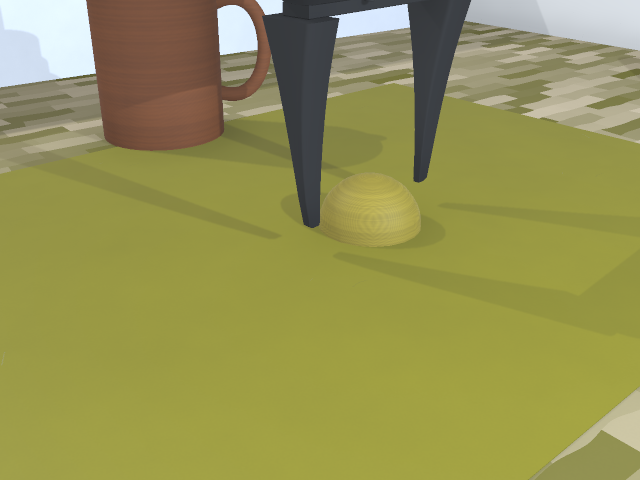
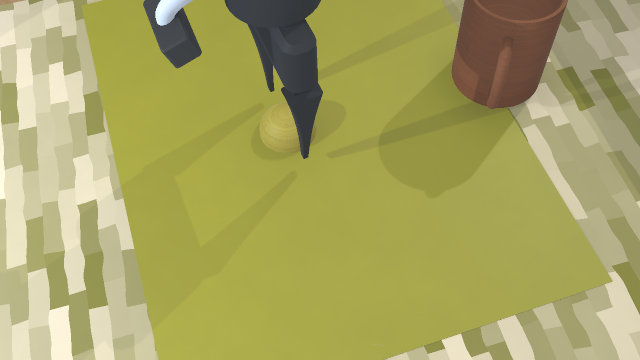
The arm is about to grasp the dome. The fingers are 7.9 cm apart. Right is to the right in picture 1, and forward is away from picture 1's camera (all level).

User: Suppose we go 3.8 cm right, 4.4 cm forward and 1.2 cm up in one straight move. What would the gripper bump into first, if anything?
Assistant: The dome
